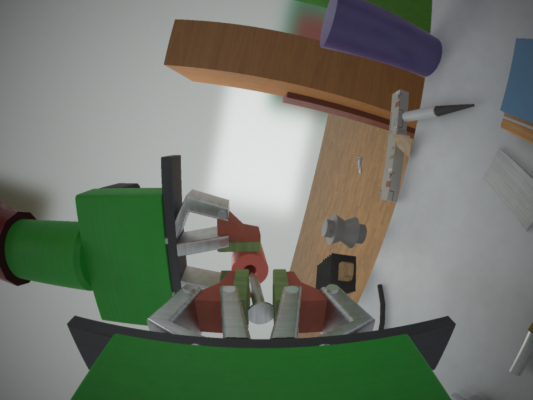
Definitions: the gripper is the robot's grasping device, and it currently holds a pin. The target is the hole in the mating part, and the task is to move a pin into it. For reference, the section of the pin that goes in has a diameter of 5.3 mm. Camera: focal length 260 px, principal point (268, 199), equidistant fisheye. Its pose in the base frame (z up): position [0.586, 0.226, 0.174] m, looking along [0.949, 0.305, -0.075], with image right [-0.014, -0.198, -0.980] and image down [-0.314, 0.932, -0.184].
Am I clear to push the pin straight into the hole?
No. Swing the pin's tail end 5° to the near side, pivoting on its tip. Shift the pin 0.7 mm left and 4.3 mm to the far side. Then push it straight in.
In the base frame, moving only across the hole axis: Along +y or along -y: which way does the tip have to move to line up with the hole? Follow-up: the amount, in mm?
+y, 4.3 mm
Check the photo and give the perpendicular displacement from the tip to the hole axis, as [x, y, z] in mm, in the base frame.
[-0.5, 4.3, -0.6]
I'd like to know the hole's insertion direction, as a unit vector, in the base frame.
[0.99, 0.13, 0.10]
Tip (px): (251, 272)
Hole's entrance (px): (250, 271)
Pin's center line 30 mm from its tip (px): (260, 311)
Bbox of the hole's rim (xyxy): [243, 265, 256, 276]
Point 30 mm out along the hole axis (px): (254, 301)
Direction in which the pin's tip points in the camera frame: [-0.18, -0.29, 0.94]
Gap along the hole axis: 10.1 mm
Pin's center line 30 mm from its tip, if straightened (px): (257, 306)
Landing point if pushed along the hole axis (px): (250, 264)
